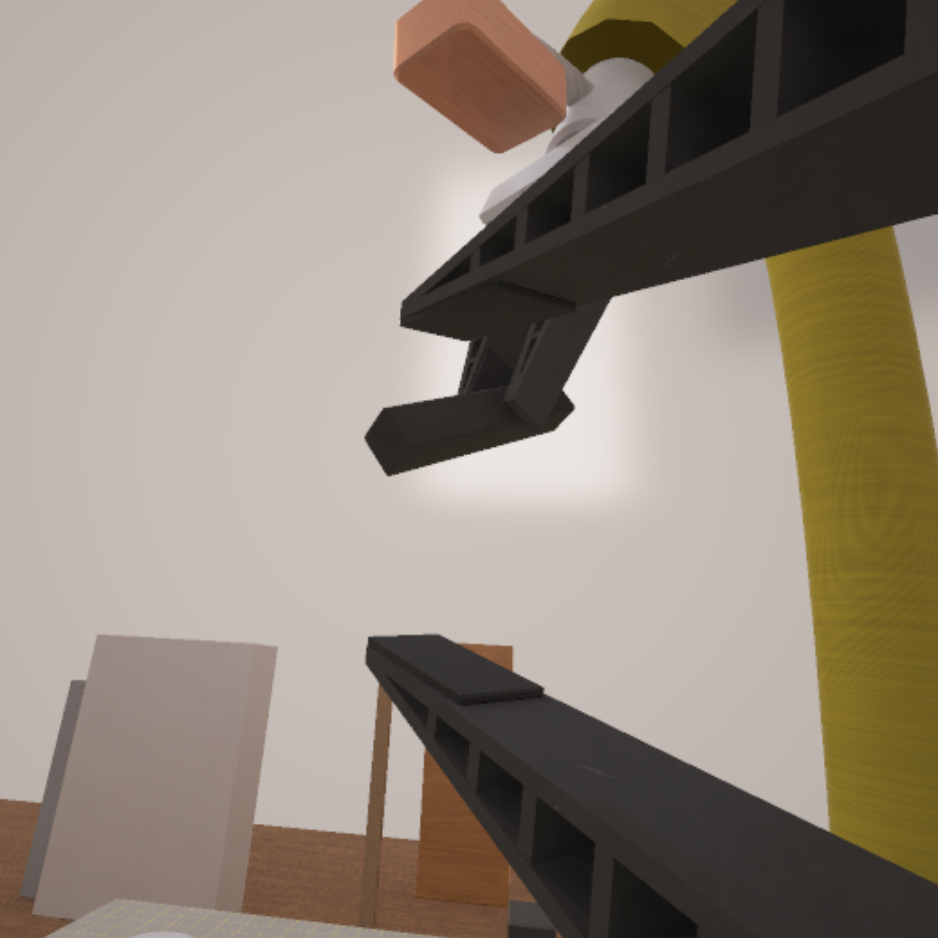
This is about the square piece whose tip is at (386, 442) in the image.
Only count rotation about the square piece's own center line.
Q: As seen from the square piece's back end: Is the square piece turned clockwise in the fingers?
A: yes
